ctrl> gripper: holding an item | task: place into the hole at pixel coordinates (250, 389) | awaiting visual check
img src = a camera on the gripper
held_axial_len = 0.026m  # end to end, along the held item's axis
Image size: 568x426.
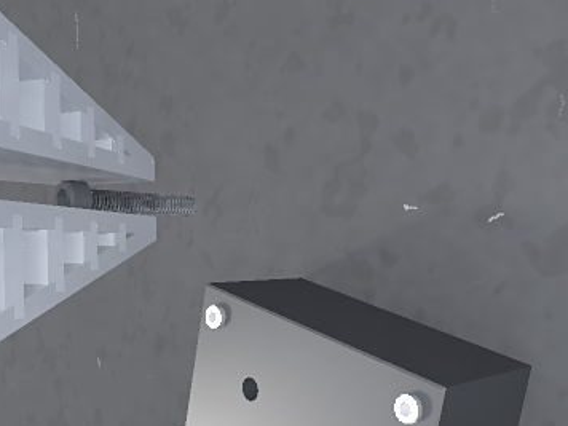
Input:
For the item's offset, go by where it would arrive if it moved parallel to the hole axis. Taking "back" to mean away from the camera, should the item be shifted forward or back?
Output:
forward
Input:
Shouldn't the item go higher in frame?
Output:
No
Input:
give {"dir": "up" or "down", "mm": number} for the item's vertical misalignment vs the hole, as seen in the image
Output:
{"dir": "up", "mm": 36}
